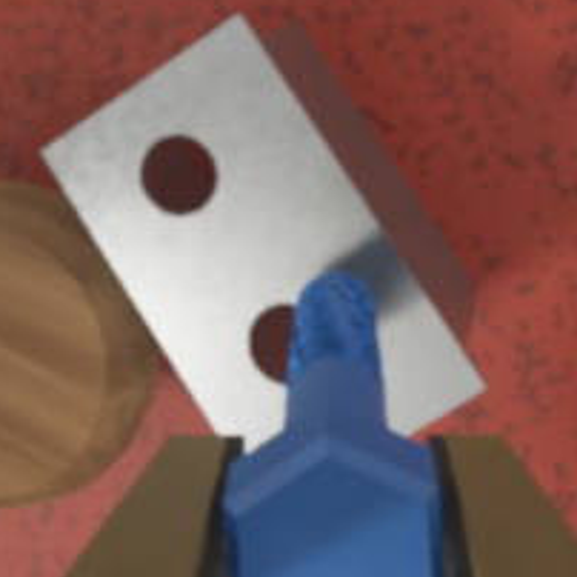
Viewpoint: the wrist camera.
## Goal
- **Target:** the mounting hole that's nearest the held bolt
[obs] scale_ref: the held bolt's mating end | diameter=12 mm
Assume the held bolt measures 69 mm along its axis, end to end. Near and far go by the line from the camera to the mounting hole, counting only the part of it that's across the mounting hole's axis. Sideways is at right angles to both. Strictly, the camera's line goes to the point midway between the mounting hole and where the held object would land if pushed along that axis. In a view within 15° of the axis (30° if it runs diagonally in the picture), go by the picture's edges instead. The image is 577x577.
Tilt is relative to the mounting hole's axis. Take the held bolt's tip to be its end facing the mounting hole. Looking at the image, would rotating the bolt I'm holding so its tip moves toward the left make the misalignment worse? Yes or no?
Yes
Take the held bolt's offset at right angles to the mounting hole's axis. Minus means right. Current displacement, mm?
-3.4 mm
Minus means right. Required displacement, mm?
3.4 mm
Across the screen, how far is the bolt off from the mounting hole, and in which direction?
3.4 mm to the right
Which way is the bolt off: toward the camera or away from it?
Toward the camera, 9.6 mm.
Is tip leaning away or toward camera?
away
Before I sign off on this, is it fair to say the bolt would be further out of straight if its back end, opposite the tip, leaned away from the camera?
No
